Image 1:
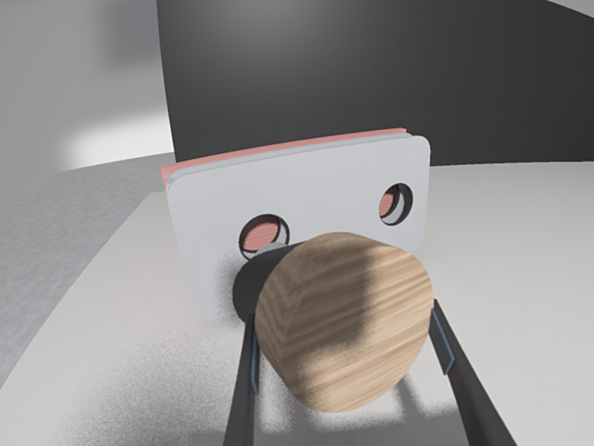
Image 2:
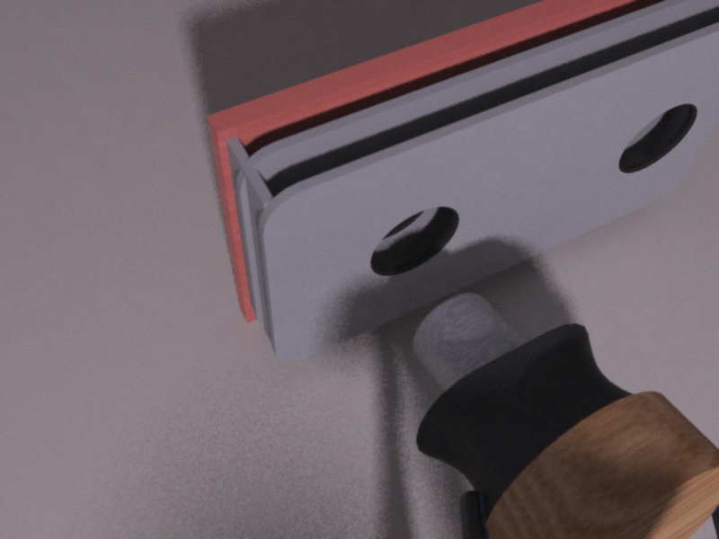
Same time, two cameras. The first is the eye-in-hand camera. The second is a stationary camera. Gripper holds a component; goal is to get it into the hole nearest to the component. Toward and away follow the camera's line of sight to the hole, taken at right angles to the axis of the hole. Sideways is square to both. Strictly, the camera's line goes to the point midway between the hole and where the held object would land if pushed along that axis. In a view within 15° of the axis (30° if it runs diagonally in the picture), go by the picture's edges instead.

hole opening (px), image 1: [264, 239]
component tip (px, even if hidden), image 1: [273, 267]
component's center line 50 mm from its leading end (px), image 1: [322, 303]
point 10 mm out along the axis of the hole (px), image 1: [270, 246]
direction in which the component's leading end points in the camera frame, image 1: [-0.43, -0.17, 0.89]
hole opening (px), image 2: [415, 242]
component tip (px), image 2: [448, 325]
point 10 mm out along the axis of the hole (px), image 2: [431, 266]
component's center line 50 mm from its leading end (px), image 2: [560, 454]
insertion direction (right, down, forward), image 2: [-0.47, -0.75, 0.46]
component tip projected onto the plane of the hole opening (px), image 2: [398, 250]
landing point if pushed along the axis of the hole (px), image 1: [255, 243]
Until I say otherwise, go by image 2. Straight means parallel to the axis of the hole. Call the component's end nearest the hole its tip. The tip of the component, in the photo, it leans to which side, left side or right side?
left
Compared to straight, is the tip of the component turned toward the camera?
No
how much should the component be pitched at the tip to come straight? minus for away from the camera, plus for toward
+9°
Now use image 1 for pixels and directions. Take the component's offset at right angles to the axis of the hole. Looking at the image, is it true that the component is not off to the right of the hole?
Yes
